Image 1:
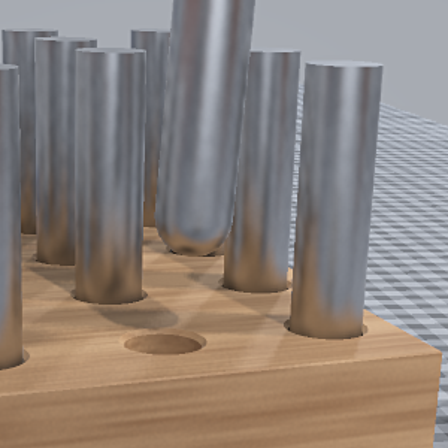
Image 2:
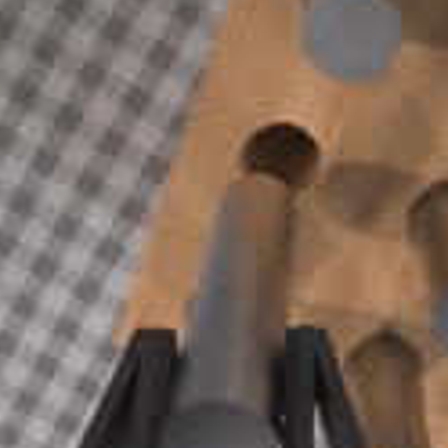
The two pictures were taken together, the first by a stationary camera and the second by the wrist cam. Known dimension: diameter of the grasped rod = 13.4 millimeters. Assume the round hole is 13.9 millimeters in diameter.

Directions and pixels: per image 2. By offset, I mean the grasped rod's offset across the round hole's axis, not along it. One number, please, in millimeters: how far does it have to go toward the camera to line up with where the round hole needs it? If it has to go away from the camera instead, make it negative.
+3 mm
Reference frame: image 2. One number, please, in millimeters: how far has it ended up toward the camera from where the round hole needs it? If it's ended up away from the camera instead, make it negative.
-3 mm
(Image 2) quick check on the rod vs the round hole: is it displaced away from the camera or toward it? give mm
away from the camera, 3 mm
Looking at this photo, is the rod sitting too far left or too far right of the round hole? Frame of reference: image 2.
It's sitting too far left.
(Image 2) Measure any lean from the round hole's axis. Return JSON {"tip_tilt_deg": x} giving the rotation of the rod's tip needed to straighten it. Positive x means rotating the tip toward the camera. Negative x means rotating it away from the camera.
{"tip_tilt_deg": -4.6}
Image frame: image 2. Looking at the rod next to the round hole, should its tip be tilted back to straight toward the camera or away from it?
Its tip should be tilted back away from the camera.
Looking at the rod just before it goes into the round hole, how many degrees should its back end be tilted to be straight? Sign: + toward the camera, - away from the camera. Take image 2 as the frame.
+4.6°
